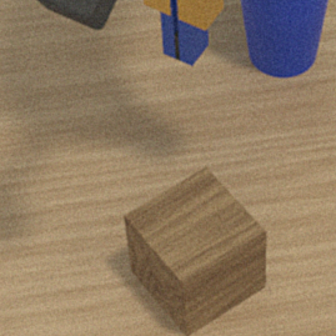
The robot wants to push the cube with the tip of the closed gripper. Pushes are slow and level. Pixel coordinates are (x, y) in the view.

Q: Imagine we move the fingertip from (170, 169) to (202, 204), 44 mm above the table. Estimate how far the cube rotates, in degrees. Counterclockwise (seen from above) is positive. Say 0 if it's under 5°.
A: -17
